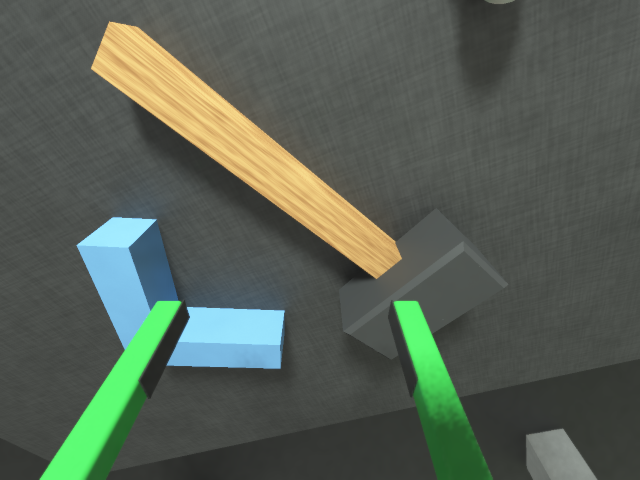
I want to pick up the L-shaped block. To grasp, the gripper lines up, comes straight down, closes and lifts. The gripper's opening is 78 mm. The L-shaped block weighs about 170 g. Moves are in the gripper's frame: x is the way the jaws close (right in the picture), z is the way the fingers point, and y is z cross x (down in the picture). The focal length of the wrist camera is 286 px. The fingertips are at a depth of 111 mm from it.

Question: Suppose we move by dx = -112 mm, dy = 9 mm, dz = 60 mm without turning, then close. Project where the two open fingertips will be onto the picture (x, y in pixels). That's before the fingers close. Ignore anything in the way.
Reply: (34, 243) and (170, 243)

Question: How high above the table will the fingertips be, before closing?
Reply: 29 mm

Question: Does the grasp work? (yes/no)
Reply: yes

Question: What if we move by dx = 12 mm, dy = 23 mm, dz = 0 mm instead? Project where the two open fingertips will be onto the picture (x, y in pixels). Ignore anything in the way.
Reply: (227, 347) and (408, 347)

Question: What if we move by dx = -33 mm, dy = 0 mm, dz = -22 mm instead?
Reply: (56, 359) and (302, 358)

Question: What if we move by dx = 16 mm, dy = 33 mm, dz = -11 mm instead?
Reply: (234, 385) and (421, 384)

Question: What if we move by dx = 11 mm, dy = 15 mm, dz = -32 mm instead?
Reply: (196, 416) and (438, 414)

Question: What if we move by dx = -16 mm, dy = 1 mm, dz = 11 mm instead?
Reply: (160, 291) and (346, 291)

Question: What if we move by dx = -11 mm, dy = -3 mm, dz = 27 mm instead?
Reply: (183, 260) and (353, 260)

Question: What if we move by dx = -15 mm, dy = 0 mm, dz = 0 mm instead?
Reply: (148, 308) and (351, 308)

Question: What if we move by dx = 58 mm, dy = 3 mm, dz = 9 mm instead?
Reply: (335, 298) and (518, 298)
